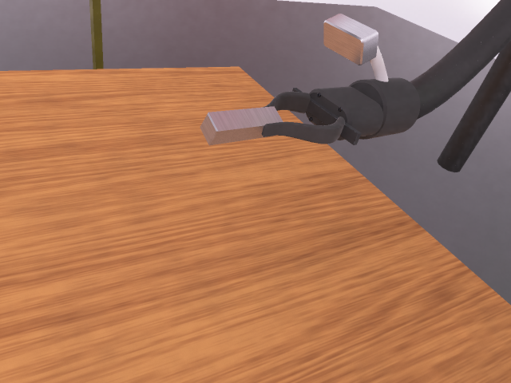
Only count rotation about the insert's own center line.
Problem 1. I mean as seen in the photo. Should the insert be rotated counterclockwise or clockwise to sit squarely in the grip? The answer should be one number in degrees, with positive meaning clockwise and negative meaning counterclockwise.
-23
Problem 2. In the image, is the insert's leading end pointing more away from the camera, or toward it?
toward
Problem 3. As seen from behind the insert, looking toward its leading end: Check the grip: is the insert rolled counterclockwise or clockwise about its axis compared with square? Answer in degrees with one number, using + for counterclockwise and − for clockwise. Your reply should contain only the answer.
23
